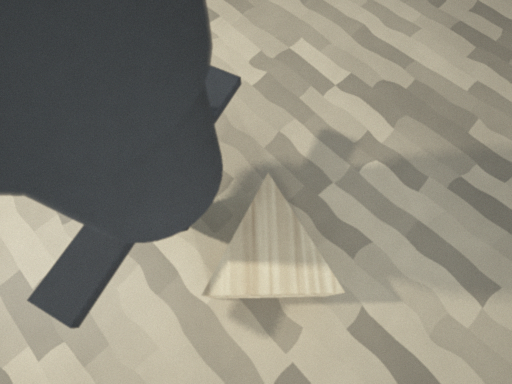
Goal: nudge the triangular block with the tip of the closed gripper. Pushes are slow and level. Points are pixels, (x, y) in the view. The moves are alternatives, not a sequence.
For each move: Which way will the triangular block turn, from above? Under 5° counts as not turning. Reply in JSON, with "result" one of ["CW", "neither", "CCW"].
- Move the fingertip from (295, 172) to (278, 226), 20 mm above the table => {"result": "CCW"}
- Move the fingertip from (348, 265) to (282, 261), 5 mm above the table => {"result": "CW"}
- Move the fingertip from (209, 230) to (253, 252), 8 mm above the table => {"result": "neither"}
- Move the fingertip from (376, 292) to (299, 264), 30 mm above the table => {"result": "CW"}
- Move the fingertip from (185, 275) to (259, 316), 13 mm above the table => {"result": "CCW"}
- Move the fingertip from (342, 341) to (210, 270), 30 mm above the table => {"result": "CW"}
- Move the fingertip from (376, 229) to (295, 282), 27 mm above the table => {"result": "CW"}
